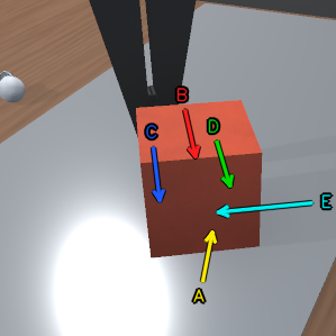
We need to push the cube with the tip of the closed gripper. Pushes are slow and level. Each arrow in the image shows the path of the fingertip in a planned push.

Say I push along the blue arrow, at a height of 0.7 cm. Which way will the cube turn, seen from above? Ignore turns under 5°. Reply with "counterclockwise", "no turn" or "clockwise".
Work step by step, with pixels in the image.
The push goes from (153, 148) to (159, 200).
In the image, it goes mostly down.
The center of mass is at (197, 176). Projected to the push's height, it's at (198, 210).
The push's line passes left of the center of mass.
Pushing down, left of the center of mass, turns it counterclockwise.
Answer: counterclockwise
